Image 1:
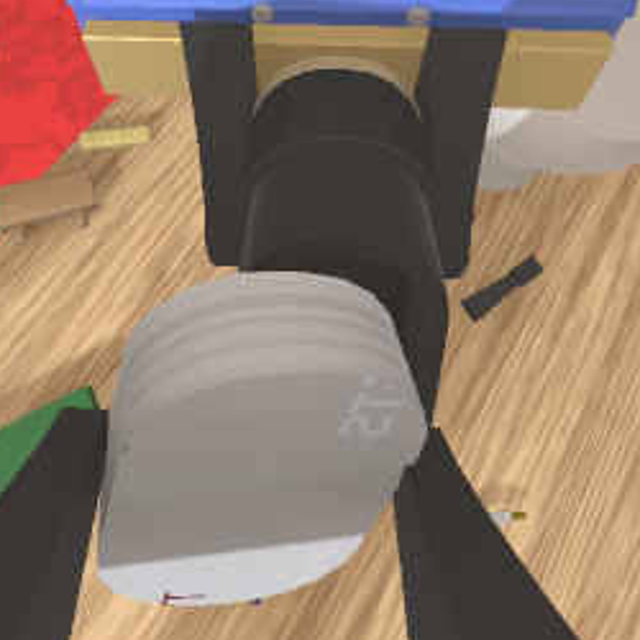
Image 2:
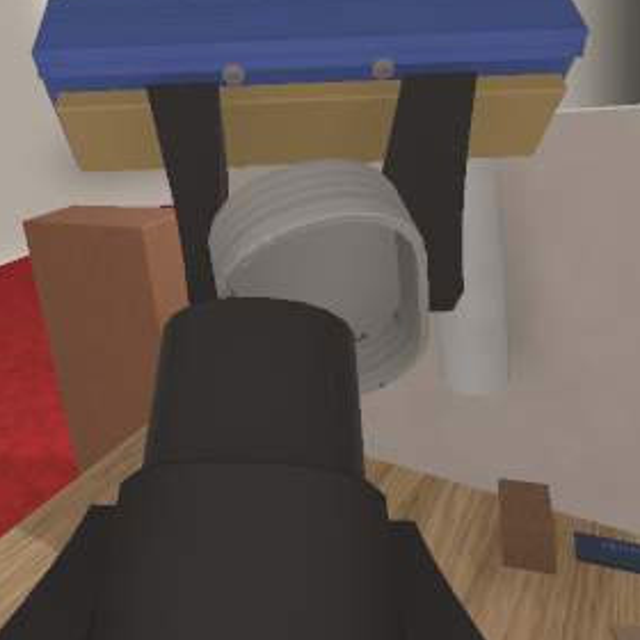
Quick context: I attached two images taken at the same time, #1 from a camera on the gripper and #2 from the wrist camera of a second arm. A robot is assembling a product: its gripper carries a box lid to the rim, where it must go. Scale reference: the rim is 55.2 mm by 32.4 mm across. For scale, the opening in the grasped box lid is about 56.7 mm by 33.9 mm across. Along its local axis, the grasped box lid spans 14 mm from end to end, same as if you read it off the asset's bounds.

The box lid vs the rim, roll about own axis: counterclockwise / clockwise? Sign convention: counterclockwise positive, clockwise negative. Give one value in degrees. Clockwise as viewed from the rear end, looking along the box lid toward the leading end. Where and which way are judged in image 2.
-13.3
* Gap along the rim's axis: 0.92 cm
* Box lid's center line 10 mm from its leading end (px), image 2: (320, 286)
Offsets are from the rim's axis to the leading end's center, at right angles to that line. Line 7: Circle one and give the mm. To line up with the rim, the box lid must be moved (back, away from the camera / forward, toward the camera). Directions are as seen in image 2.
Back, away from the camera, 1.2 mm
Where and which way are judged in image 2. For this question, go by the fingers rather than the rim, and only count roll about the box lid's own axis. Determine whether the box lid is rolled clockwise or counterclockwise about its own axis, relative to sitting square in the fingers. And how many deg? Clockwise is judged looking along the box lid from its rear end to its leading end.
Clockwise, 11.1°
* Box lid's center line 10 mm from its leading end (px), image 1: (249, 478)
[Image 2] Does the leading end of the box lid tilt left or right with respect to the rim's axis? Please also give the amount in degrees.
Right, 13.0°
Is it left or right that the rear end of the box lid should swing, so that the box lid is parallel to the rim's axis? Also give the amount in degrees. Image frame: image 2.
Right, 13.0°
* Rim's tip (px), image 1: (336, 373)
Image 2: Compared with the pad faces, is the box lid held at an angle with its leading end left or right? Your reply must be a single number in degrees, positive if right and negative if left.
+9.6
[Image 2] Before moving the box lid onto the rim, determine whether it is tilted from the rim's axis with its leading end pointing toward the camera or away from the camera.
Toward
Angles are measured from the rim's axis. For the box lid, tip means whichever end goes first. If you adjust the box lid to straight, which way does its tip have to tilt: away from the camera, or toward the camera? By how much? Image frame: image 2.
Away from the camera, 6.5 degrees
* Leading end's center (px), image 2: (333, 327)
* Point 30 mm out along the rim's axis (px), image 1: (340, 581)
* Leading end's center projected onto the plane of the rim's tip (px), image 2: (336, 373)
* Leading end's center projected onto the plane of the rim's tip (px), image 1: (247, 357)
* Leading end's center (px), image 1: (240, 408)
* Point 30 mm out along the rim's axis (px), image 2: (262, 243)
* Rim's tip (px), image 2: (257, 374)
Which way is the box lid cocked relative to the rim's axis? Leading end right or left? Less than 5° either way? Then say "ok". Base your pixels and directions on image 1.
Left
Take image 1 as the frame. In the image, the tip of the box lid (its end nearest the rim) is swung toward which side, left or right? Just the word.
left
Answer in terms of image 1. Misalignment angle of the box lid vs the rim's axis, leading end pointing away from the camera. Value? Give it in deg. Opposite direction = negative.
-7.2
